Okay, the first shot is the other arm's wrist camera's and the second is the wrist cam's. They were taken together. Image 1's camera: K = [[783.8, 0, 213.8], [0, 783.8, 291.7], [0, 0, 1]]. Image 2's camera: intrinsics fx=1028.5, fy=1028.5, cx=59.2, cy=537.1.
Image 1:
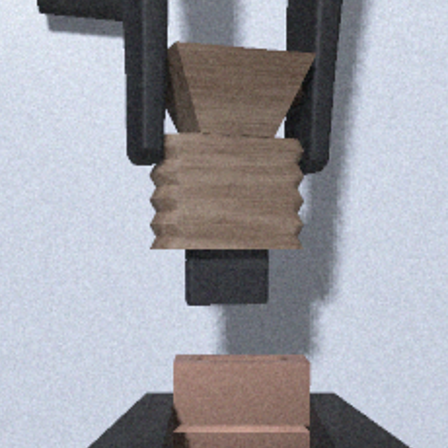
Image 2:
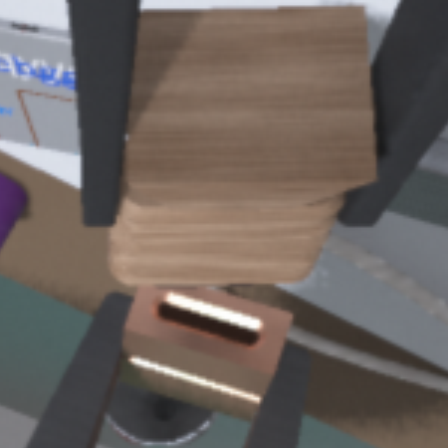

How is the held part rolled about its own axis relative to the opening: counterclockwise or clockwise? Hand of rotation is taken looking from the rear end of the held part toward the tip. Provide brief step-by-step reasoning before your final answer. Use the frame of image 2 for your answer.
Across its tip, its midline runs from (152, 280) to (254, 279)
Matched to the opening, that would run from (154, 264) to (252, 294)
So it's rolled about 19° counterclockwise
Final answer: Counterclockwise

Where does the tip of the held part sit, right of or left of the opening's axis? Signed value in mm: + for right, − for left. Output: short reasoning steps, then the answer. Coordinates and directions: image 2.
Tip at (203, 279), opening at (208, 321)
Gap along the axis ≈ 9.4 mm
Pushed straight in, it lands at (196, 307)
Its miss has a component of 14.8 px left
Scale that way ≈ 6.73 px/mm
Offset = 14.8 / 6.73 = 2.2 mm
Final answer: -2.2

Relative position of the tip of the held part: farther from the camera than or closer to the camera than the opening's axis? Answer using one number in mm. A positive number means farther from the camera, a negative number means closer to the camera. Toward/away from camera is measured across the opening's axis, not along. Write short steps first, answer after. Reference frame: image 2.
Image 2: tip at (203, 279), opening at (208, 321)
Image 1: tip at (227, 304), opening at (240, 358)
Let g be the gap along the axis, d the offset away from image 2's camera, and s the offset to the right in image 2
s ≈ -2.2 mm
In image 2 it looks 5.3 mm out along the axis: 0.4 g + 0.91 d + 0.02 s = 5.3
In image 1 it looks 9.5 mm out along the axis: 0.99 g + 0.14 d + 0.02 s = 9.5
Solving: g = 9.4 mm, d = 1.7 mm
Final answer: 1.7
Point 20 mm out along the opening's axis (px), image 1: (241, 244)
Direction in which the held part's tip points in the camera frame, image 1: [0.00, 1.00, 0.06]
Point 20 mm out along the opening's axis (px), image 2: (225, 259)
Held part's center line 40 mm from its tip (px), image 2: (245, 107)
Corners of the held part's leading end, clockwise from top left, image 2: (152, 272), (254, 271), (255, 286), (152, 288)
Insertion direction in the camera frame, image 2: [0.03, 0.20, 0.98]
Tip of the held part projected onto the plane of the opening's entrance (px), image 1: (227, 357)

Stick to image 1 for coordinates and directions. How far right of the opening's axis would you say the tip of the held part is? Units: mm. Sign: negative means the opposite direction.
-2.4

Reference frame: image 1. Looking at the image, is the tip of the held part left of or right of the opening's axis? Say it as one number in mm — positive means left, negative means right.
2.4
